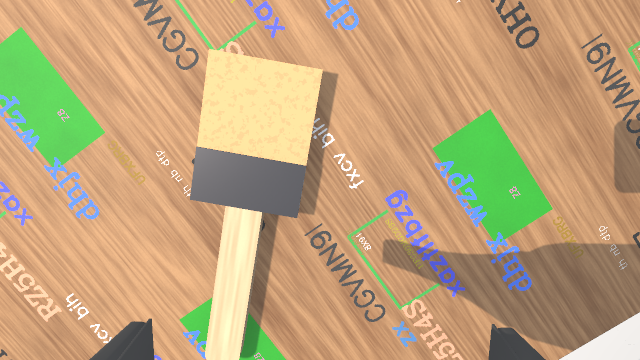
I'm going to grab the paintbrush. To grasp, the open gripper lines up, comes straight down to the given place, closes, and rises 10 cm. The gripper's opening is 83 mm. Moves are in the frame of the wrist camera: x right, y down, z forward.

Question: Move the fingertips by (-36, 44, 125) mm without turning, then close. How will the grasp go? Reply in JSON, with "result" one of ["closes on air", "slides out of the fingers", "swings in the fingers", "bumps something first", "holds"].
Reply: {"result": "holds"}

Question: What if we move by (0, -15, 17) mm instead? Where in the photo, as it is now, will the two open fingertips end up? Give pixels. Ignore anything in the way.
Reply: (175, 267) and (466, 272)

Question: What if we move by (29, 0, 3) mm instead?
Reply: (270, 336) and (598, 341)

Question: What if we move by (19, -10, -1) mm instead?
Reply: (230, 301) and (568, 307)

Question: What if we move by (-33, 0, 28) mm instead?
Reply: (82, 307) and (349, 312)

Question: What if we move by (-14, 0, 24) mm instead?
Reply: (138, 311) and (413, 315)

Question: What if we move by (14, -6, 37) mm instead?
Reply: (237, 282) and (489, 286)

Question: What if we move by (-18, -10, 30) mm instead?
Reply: (131, 275) and (395, 279)
